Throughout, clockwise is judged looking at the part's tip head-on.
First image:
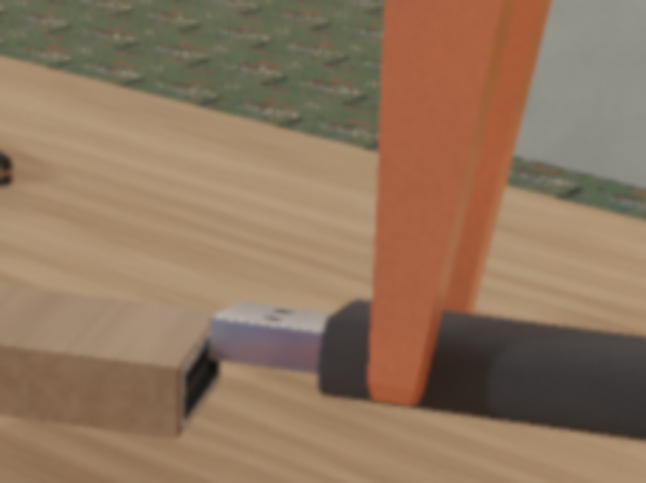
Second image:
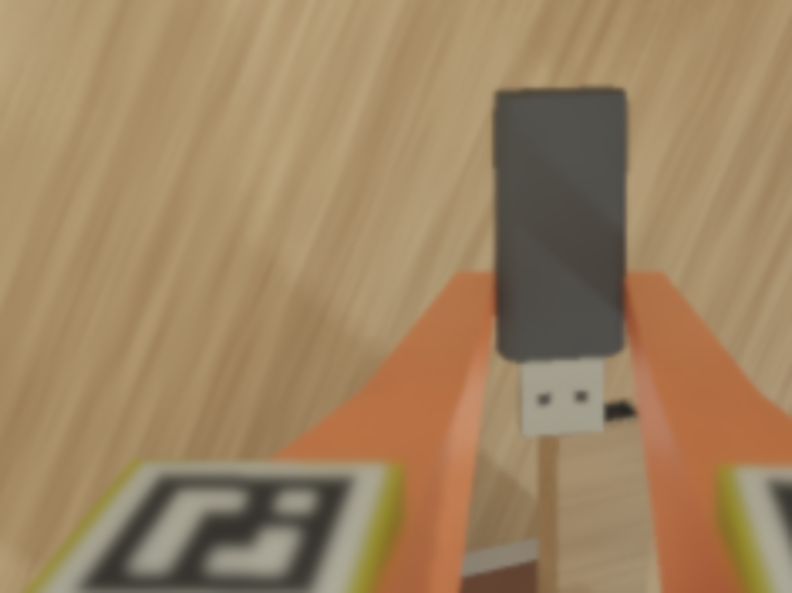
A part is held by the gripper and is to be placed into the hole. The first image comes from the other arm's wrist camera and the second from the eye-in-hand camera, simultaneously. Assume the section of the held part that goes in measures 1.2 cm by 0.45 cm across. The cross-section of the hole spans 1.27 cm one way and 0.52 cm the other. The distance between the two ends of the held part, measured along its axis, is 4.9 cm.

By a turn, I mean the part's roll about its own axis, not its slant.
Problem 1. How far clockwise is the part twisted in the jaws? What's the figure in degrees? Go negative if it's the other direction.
11
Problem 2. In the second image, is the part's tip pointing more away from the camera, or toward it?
Away
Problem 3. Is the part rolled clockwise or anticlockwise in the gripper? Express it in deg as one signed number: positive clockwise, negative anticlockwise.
11
